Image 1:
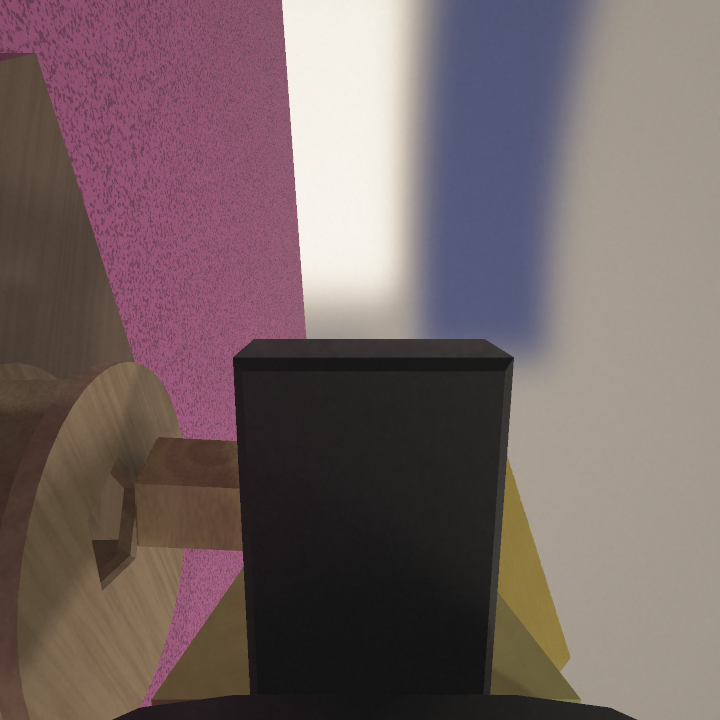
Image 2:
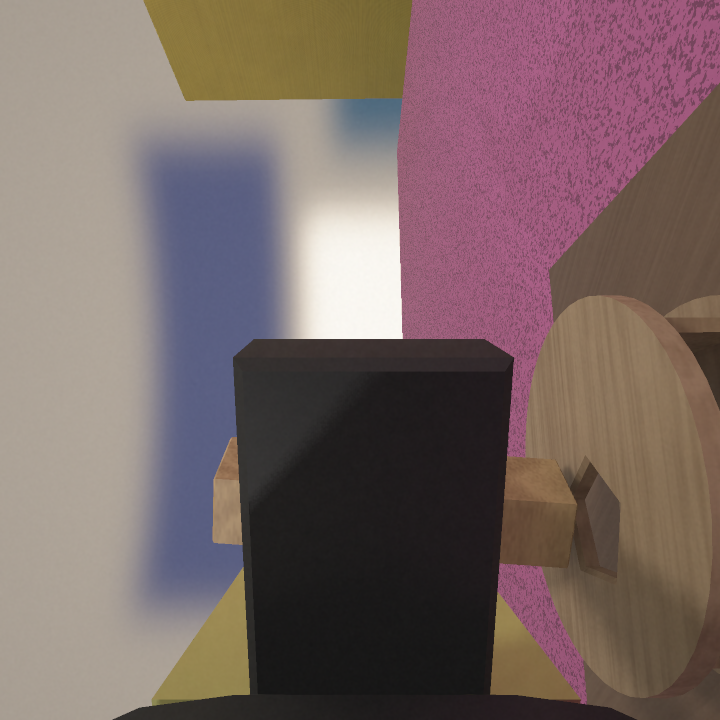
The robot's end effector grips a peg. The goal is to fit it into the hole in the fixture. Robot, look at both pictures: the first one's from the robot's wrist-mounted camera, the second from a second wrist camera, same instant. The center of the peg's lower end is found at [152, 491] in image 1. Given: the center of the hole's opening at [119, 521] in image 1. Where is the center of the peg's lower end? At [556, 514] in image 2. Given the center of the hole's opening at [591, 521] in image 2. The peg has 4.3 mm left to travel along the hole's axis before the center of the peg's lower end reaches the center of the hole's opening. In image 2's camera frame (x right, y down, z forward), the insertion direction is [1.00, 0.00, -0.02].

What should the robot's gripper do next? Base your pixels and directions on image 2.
Swing the peg's tail end 4 deg toward the bottom of the picture, pivoting on its tip. Twist it 5 deg anticlockwise, as seen from its tail end. Move the peg 1.4 mm toward the bottom of the picture and 8.2 mm toward the viewer. Then push it straight in.
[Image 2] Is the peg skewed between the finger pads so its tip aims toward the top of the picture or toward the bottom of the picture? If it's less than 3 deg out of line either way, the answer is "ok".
down
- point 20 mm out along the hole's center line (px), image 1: [213, 519]
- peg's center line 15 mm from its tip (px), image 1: [218, 495]
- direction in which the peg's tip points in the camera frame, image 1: [-1.00, -0.06, -0.04]
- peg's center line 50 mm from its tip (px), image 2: [338, 499]
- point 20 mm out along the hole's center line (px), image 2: [497, 520]
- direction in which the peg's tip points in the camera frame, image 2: [1.00, 0.07, -0.01]
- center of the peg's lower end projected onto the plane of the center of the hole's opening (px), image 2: [575, 514]
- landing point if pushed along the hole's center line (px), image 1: [133, 492]
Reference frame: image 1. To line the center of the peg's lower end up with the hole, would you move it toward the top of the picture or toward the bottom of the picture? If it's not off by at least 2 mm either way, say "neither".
down
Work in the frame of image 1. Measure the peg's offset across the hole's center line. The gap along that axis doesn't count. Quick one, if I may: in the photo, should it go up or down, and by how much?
Down, 6.1 mm
